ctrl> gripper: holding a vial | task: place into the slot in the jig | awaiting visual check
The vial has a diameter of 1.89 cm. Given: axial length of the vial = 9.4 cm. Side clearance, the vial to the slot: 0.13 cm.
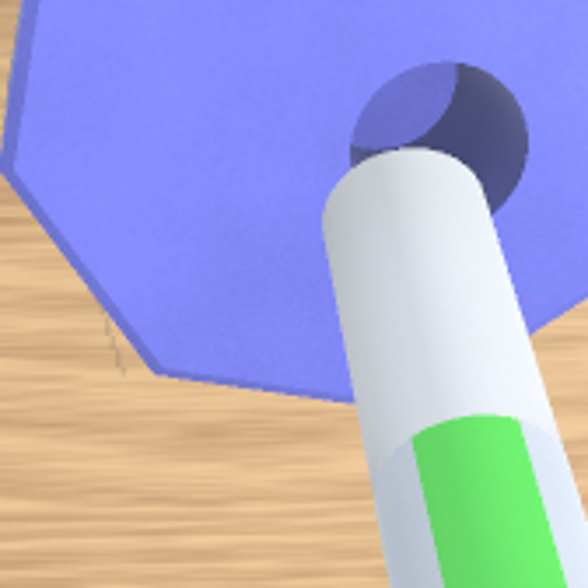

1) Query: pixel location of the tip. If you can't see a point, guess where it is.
(402, 212)
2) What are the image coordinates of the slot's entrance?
(439, 150)
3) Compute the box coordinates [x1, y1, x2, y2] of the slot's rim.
[350, 62, 528, 235]
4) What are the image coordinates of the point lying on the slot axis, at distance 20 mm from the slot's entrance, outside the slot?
(474, 195)
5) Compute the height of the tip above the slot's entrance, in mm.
9.0
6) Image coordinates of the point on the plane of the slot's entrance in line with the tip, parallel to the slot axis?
(389, 191)
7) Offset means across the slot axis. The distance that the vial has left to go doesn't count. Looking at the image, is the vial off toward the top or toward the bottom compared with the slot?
It's off toward the bottom of the image.
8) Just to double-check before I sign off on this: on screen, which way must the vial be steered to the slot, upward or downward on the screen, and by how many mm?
Upward, 5.1 mm
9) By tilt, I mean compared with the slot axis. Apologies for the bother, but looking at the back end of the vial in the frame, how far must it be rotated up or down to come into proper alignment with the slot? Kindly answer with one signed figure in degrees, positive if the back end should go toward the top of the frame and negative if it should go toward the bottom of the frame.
+19°
